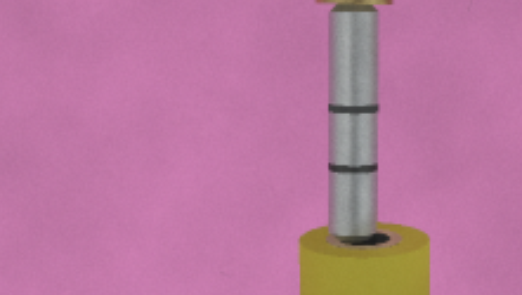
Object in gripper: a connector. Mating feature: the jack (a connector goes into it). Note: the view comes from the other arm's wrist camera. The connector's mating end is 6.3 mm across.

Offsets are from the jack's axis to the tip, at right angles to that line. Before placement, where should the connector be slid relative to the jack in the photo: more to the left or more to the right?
It should be slid more to the right.

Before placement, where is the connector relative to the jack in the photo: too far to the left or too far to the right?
It's too far to the left.

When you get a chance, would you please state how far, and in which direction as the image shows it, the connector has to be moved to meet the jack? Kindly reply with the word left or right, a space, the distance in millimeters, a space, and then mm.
right 1.5 mm
